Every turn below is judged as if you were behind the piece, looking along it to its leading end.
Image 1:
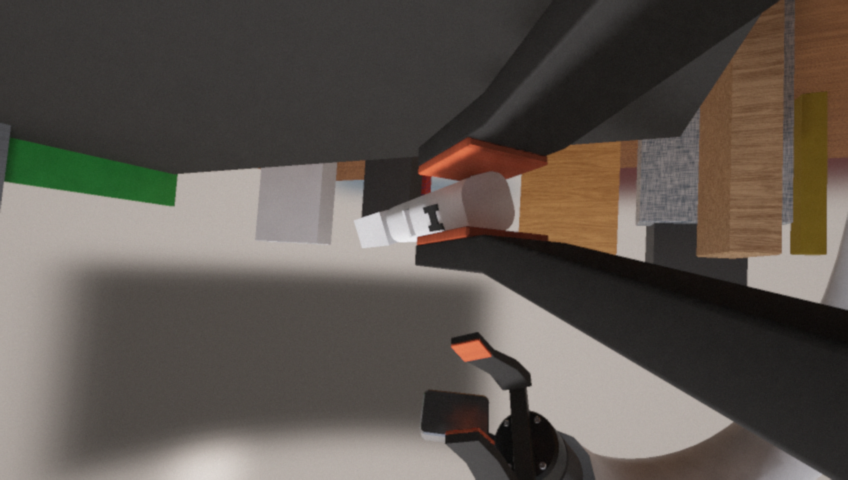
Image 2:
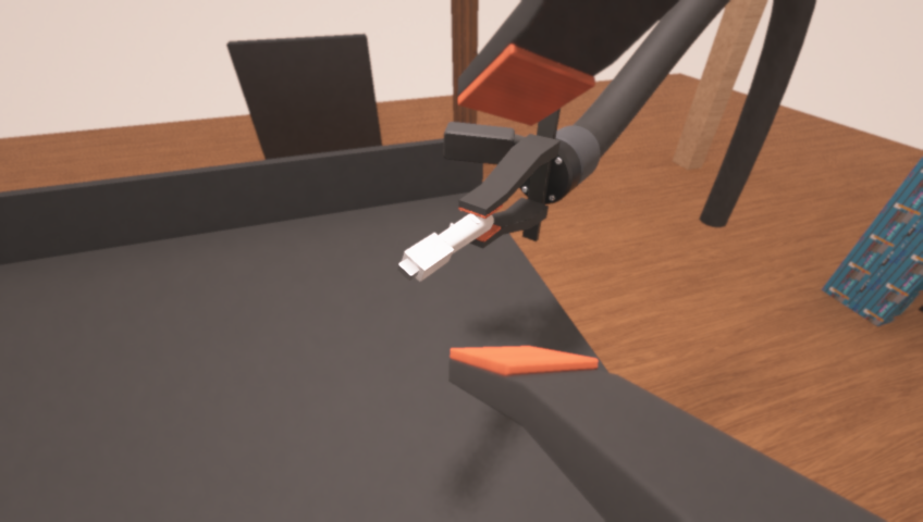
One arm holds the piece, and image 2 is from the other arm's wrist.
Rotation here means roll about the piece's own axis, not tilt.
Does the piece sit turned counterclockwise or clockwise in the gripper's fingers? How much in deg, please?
Counterclockwise, 21°
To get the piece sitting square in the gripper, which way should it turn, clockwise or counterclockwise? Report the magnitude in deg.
Clockwise, 21°
